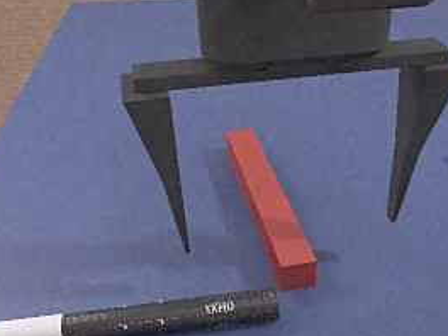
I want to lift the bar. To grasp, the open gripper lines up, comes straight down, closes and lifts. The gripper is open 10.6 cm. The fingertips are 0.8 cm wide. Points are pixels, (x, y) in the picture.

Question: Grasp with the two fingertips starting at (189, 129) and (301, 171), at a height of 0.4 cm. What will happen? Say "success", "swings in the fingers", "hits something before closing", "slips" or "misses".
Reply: slips
